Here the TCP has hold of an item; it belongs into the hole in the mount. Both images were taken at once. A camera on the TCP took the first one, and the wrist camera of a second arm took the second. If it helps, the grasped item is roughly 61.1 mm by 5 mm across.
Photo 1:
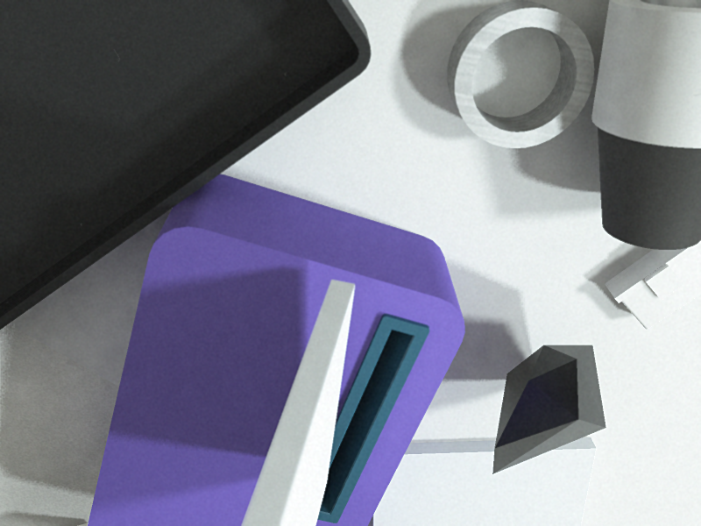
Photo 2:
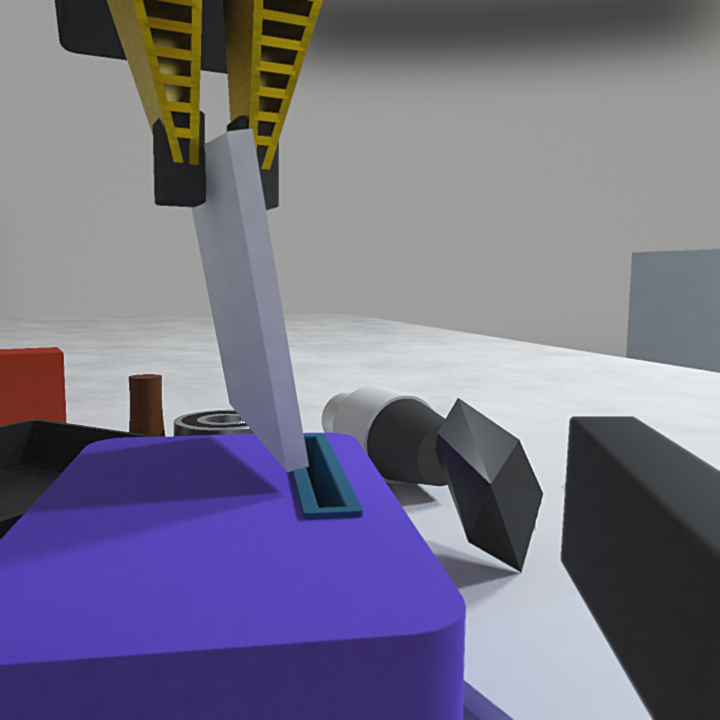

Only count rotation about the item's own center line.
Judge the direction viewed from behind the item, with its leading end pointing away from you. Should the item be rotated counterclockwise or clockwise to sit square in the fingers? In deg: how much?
counterclockwise, 4°
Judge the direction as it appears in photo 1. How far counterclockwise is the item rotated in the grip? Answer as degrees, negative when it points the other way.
-4
